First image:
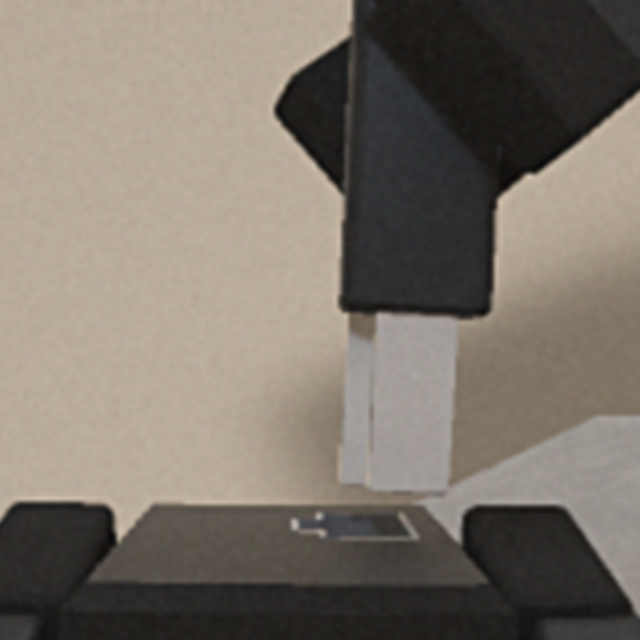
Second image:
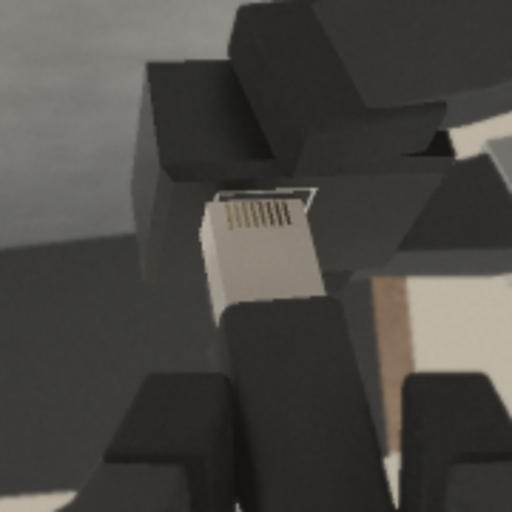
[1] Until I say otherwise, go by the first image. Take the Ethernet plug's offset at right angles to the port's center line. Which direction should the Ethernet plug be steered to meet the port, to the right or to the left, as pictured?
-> It should be steered to the left.

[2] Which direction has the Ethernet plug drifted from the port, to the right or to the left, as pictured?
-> It has drifted to the right.

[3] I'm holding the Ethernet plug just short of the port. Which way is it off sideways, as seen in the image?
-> Right.

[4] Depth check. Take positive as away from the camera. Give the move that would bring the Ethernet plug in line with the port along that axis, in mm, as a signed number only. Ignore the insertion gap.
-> -3.0

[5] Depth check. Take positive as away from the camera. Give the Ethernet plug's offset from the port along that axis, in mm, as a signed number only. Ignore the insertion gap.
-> +3.0

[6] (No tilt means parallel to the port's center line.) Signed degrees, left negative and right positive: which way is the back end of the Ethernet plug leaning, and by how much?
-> +2.3°

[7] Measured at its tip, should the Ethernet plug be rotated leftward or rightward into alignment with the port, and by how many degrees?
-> Rightward, 2.3°

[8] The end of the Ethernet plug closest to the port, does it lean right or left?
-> It leans left.
